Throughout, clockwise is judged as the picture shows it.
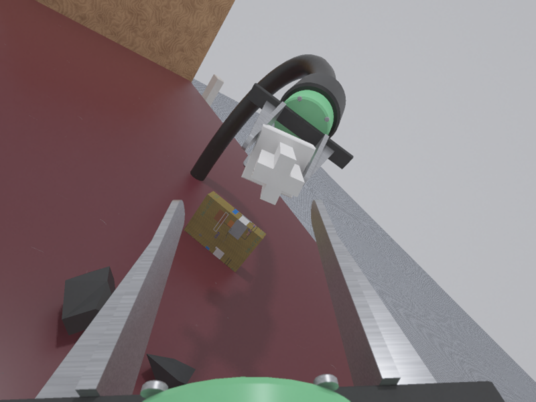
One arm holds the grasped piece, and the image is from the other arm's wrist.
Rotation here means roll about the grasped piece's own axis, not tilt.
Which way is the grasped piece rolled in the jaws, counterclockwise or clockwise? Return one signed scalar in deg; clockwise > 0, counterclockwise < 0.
-12

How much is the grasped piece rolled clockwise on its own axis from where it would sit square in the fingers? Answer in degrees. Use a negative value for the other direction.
-12
